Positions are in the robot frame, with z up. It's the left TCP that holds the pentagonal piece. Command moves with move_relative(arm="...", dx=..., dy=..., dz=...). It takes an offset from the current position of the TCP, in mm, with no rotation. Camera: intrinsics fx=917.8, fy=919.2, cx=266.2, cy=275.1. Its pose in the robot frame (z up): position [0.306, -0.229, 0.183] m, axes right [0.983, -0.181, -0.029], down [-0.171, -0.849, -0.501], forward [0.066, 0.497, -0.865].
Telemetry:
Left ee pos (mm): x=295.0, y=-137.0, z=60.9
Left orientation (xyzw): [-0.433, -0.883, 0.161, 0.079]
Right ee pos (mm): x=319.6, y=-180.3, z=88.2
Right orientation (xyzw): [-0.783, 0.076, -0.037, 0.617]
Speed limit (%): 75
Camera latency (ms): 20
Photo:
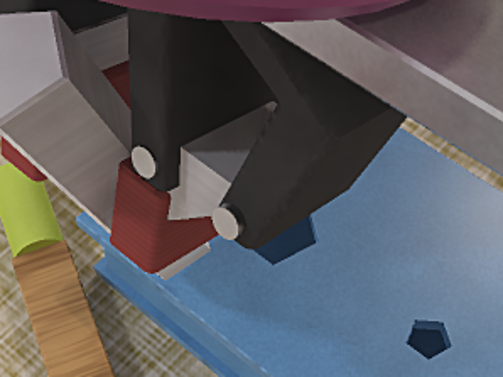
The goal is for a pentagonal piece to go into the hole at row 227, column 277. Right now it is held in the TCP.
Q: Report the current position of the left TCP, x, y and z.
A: x=295.0, y=-137.0, z=60.9
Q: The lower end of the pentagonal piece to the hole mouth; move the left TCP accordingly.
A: move_relative(arm="left", dx=21.7, dy=5.9, dz=-11.7)
